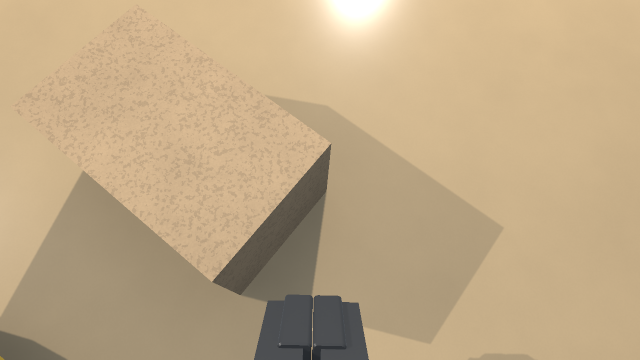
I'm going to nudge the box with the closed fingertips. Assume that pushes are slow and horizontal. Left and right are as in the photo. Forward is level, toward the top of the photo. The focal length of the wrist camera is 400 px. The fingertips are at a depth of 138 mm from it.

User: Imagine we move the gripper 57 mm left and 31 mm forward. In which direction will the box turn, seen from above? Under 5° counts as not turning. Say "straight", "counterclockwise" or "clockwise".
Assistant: clockwise

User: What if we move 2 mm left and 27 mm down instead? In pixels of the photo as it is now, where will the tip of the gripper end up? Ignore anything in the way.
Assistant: (308, 327)

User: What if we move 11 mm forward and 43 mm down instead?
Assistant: (311, 299)
